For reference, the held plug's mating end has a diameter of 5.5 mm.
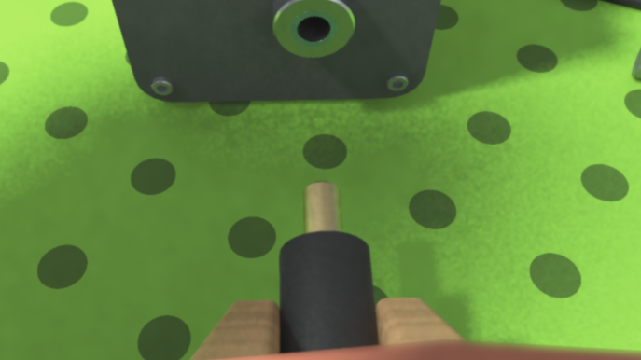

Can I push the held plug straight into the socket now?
Yes. It's lined up and straight, so slide it straight in.
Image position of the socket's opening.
(313, 29)
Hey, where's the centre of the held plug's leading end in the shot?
(321, 188)
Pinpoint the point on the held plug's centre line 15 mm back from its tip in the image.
(325, 280)
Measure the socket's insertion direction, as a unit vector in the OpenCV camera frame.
[-0.01, -0.82, 0.57]
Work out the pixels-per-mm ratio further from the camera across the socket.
4.4
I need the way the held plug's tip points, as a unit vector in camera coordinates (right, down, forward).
[-0.01, -0.82, 0.57]
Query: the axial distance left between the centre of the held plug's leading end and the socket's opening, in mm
34.2
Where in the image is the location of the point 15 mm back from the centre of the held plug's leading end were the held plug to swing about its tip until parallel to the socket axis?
(325, 280)
